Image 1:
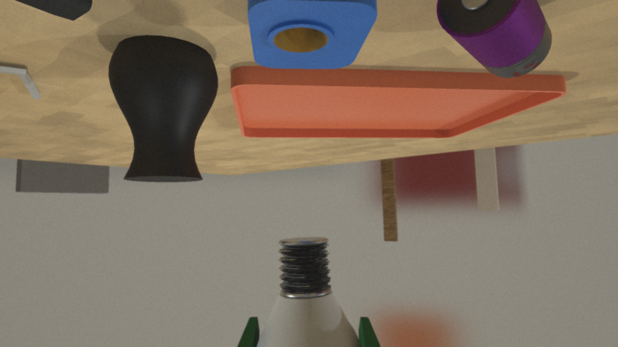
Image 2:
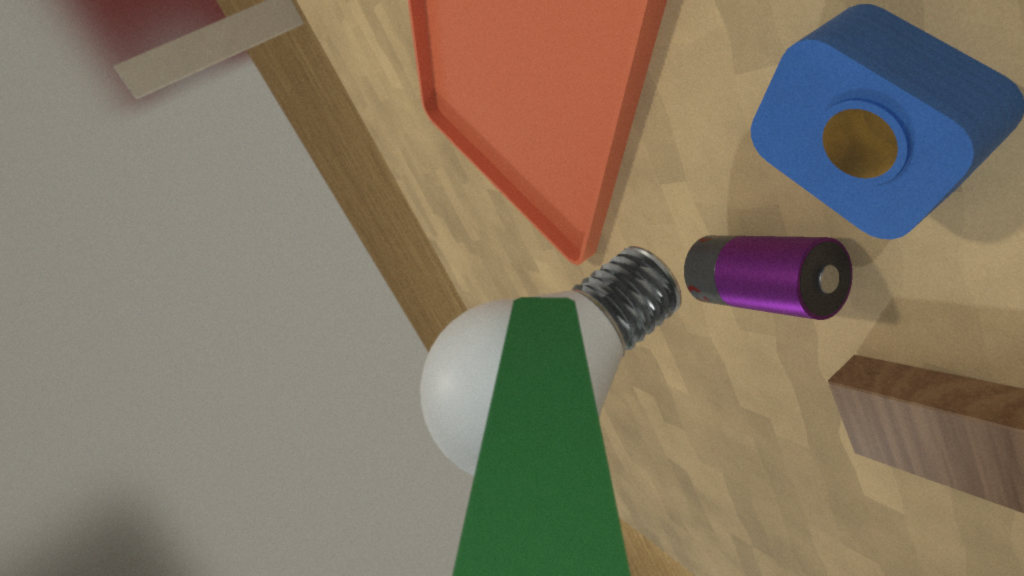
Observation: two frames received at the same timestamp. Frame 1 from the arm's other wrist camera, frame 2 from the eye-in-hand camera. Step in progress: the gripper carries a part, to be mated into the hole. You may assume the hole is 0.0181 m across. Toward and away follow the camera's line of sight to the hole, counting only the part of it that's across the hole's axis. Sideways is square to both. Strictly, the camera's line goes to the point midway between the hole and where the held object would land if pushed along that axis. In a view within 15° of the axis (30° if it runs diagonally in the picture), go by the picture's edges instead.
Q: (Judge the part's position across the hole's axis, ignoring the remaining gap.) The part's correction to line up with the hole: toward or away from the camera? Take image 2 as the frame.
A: Toward

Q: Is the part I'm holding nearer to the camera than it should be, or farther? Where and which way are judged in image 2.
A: It's farther than it should be.

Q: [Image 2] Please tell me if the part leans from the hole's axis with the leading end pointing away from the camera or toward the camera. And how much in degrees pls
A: Toward, 1°

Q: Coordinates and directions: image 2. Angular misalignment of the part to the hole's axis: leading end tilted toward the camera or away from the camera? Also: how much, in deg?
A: Toward, 1°
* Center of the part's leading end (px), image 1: x=303, y=239
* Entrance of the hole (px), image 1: x=300, y=40
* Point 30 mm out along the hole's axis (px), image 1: x=302, y=130
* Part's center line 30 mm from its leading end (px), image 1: x=307, y=334
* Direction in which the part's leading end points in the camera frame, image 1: [-0.05, -0.99, 0.10]
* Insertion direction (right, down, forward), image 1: [-0.02, -1.00, 0.09]
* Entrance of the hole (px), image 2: x=858, y=144
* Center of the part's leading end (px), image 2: x=652, y=278
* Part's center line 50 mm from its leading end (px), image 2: x=458, y=431
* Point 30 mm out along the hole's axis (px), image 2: x=778, y=207
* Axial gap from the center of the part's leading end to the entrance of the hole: 65.2 mm
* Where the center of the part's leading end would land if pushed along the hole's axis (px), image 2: x=841, y=132
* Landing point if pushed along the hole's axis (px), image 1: x=299, y=47

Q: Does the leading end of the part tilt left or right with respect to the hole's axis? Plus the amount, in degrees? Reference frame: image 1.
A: Left, 1°

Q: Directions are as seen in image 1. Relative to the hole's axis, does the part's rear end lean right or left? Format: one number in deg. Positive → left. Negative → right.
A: -1
